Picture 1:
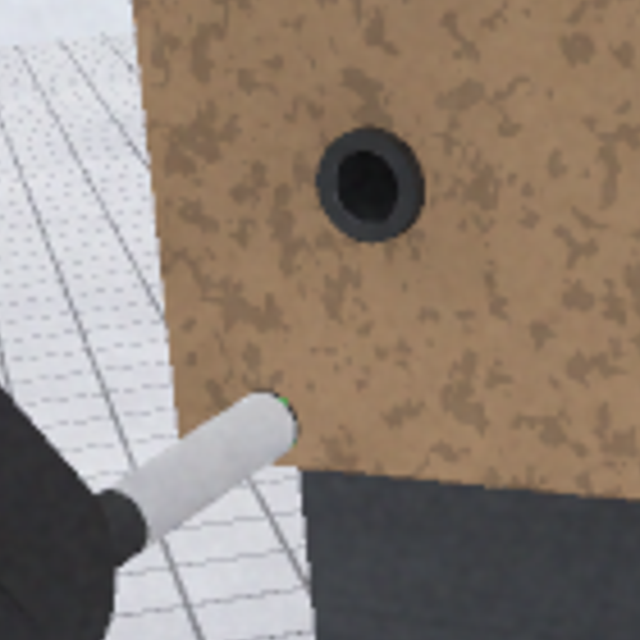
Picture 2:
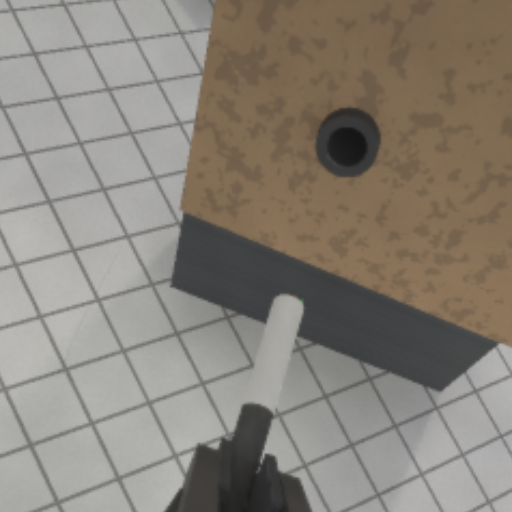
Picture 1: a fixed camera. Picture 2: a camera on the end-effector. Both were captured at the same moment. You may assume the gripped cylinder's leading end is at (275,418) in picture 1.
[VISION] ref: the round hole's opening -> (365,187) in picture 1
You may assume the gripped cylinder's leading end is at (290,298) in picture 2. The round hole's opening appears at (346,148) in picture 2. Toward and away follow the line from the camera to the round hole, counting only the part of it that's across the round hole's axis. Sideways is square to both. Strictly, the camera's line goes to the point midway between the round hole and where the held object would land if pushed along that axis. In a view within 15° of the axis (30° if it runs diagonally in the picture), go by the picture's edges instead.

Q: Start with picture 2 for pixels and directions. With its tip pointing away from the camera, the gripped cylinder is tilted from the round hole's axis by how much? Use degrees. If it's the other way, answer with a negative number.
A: -4

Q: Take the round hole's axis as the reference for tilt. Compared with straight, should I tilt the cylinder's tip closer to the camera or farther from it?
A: Farther from the camera.

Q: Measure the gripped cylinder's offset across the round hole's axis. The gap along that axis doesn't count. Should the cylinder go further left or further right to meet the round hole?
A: right

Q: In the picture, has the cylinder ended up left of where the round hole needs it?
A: Yes

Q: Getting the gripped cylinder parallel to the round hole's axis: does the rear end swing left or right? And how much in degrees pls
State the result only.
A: 1° right

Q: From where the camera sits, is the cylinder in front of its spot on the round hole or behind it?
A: behind

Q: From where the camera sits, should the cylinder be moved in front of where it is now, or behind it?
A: in front
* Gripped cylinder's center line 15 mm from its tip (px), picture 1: (165,491)
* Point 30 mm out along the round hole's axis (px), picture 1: (152,273)
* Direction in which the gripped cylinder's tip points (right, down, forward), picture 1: [0.52, -0.27, 0.81]
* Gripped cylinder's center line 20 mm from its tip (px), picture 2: (259,405)
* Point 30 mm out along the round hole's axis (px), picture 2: (302,310)
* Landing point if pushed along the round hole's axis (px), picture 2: (311,223)
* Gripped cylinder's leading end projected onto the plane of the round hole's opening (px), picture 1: (381,363)
